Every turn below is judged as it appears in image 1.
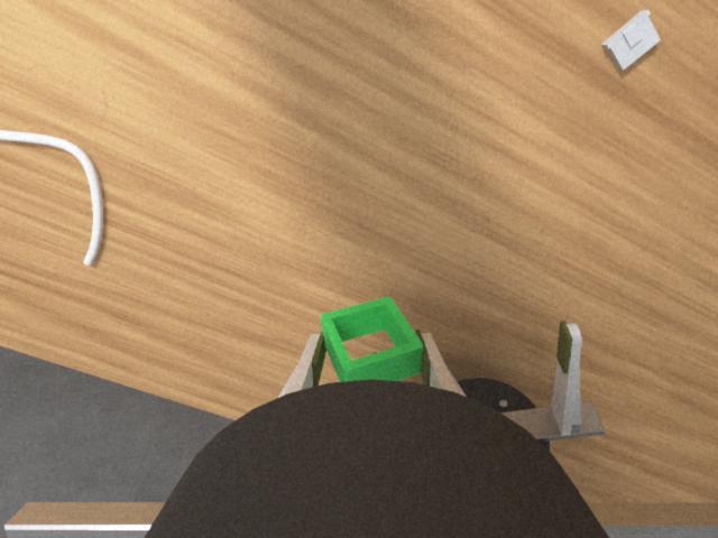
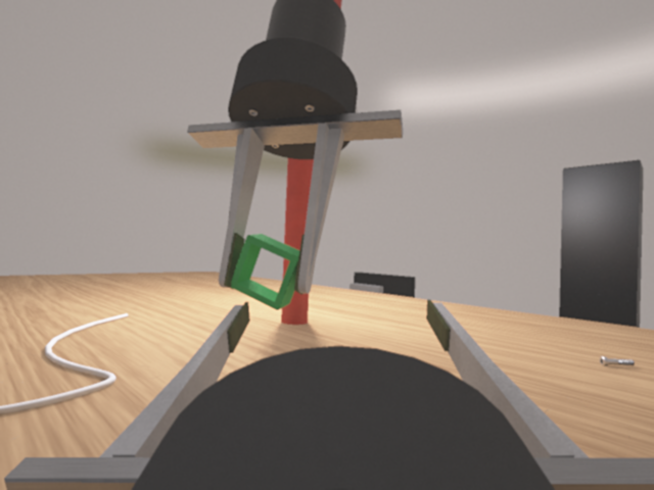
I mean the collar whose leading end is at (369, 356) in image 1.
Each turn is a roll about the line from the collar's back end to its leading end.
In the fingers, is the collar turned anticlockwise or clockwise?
anticlockwise
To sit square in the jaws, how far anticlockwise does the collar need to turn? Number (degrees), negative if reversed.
-21
